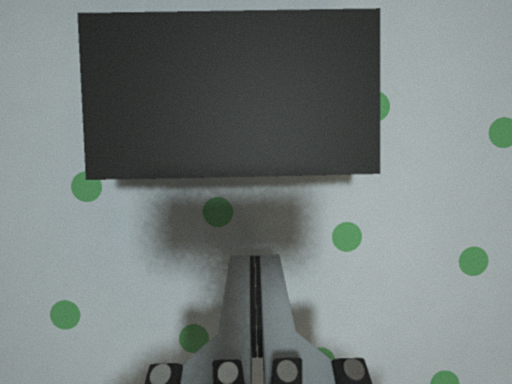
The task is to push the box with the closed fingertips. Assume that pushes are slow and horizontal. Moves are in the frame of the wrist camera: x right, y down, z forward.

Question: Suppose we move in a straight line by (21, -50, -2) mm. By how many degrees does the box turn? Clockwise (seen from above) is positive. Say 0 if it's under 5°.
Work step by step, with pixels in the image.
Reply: The push goes from (255, 271) to (317, 126).
In the image, it goes mostly up.
The center of mass is at (234, 104).
The push's line passes right of the center of mass.
Pushing up, right of the center of mass, turns it counterclockwise.
Answer: -25
